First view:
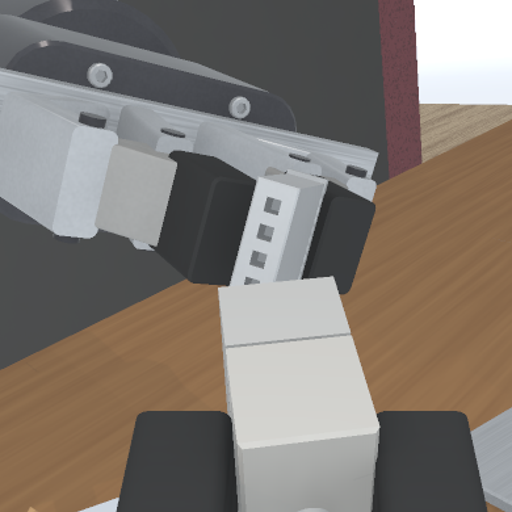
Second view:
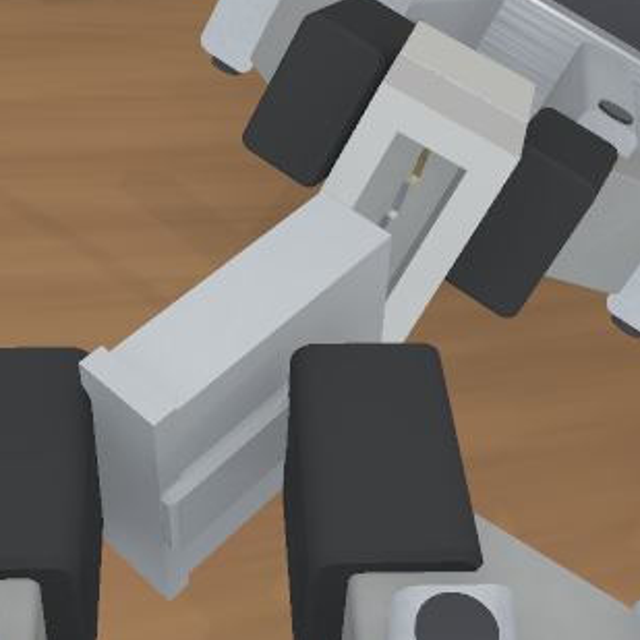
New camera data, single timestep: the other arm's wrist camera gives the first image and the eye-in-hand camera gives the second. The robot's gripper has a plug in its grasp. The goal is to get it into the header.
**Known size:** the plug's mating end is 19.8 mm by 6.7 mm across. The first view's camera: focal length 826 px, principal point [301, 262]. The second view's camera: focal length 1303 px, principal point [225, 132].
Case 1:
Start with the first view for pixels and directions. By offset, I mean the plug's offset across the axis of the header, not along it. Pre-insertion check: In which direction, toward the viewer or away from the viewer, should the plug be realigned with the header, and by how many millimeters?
Away from the viewer, 3.7 mm
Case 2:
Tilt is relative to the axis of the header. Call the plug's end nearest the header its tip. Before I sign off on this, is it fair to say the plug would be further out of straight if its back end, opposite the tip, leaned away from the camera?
Yes
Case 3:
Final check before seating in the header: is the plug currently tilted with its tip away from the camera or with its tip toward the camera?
It is tilted with its tip 32° toward the camera.
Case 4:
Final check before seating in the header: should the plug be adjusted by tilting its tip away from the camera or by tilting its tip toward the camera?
It should be adjusted by tilting its tip 32° away from the camera.
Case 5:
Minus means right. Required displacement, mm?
1.0 mm
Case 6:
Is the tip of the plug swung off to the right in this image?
No.
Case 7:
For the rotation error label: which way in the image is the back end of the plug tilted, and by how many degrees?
Right, 15°
